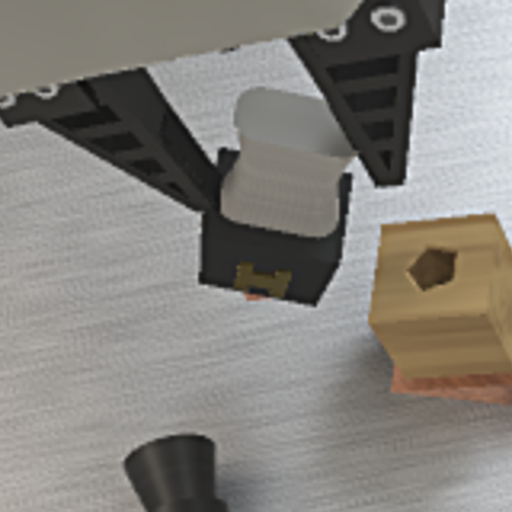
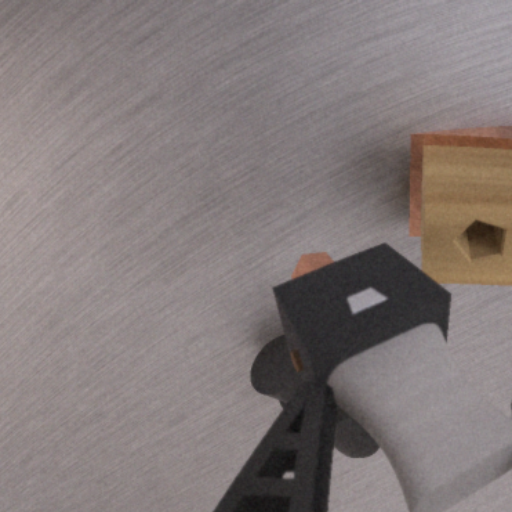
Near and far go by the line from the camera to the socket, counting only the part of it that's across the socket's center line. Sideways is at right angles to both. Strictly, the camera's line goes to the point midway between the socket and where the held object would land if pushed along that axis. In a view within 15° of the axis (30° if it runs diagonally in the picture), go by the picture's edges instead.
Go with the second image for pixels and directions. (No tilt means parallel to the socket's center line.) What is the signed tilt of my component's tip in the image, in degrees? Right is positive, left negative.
-32.6°

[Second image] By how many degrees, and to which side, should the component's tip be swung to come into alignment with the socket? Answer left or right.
32.6 degrees, right

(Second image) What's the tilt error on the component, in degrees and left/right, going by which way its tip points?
32.6° left

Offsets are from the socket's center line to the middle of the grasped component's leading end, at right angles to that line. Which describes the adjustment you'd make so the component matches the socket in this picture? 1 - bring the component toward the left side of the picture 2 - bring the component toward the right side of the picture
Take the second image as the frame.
2

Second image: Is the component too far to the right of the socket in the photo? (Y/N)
N

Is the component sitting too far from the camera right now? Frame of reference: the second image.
Yes
